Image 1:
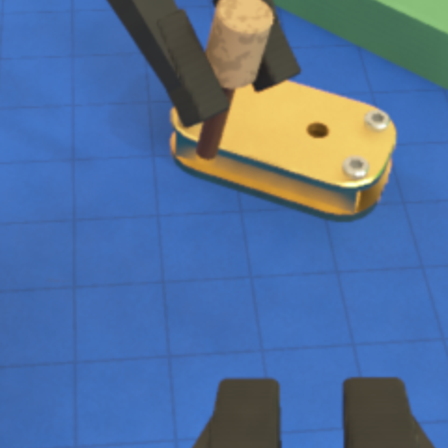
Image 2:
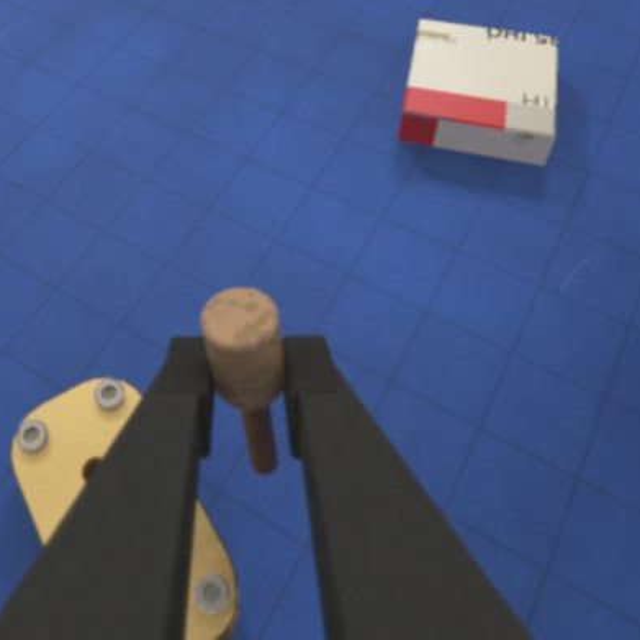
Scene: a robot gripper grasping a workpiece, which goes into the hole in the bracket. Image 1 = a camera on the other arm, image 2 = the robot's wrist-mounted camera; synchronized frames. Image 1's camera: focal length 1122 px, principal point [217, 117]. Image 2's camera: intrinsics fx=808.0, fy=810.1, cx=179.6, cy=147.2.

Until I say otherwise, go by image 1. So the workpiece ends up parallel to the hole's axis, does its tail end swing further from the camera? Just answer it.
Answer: yes

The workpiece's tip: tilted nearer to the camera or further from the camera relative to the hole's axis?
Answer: further

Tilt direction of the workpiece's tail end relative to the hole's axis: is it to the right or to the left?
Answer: right

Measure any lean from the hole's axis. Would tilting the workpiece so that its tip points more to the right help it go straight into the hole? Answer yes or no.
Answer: yes

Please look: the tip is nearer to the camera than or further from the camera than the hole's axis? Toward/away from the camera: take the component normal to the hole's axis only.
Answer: nearer

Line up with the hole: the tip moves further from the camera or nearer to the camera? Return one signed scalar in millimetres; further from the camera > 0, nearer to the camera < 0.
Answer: +19
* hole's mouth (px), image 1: [317, 130]
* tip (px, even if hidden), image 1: [206, 153]
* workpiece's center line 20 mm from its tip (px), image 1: [224, 85]
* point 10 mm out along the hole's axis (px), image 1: [322, 96]
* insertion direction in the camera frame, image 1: [-0.03, 0.72, 0.69]
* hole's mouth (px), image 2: [95, 471]
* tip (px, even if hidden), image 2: [264, 463]
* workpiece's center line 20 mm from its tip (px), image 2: [252, 395]
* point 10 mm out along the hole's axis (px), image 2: [86, 449]
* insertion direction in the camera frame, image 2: [0.08, 0.66, 0.75]
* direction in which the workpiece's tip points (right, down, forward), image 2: [0.16, 0.75, 0.64]
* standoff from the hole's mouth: 9 mm
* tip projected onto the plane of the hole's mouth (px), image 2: [264, 482]
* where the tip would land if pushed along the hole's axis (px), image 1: [205, 182]
